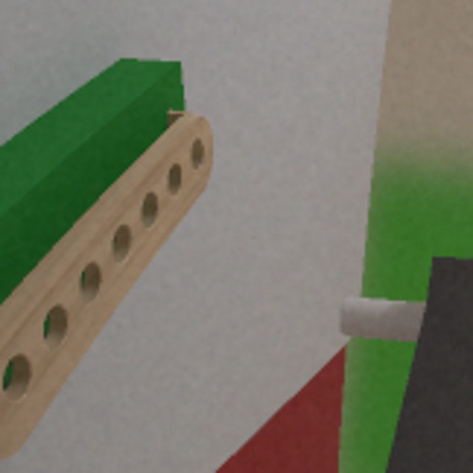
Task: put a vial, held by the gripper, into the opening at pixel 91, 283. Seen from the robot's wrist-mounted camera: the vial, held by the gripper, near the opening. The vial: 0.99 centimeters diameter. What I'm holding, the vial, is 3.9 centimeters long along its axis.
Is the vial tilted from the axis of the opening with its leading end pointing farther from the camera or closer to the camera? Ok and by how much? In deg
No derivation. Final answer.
Farther, 2°

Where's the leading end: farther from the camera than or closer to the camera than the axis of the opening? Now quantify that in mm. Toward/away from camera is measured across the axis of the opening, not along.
Closer, 11.2 mm

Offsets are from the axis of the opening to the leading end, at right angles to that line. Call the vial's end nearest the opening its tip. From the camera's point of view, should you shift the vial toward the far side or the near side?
The far side

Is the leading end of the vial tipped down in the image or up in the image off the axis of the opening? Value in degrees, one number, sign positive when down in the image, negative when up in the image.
2

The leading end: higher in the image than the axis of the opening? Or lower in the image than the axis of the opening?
Higher

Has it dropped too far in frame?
No

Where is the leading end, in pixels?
[343, 316]

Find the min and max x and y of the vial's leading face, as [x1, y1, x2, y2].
[339, 298, 347, 333]

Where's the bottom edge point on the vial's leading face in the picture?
[342, 333]

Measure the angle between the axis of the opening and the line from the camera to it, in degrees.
59°

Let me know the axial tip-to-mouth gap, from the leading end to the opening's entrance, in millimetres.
78.6 mm

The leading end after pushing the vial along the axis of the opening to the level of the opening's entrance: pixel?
[72, 271]
